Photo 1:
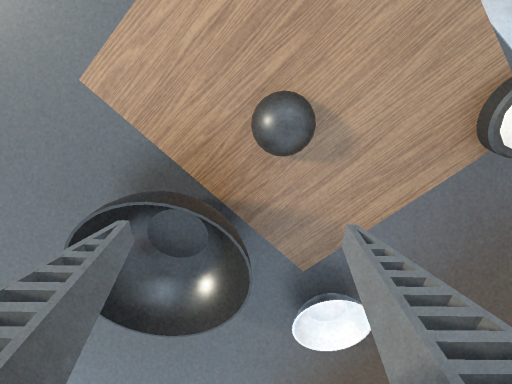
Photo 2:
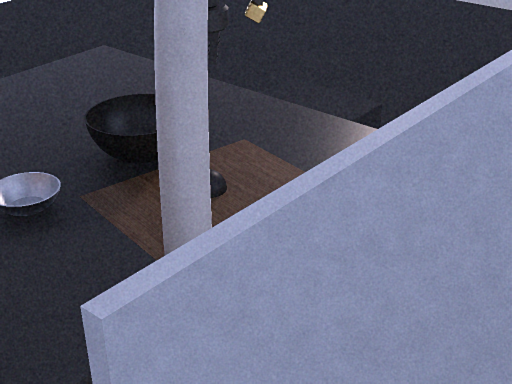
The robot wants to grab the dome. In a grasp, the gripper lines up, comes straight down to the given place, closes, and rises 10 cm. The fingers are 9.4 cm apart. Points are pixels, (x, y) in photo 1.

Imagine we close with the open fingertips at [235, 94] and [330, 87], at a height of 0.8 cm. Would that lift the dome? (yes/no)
no
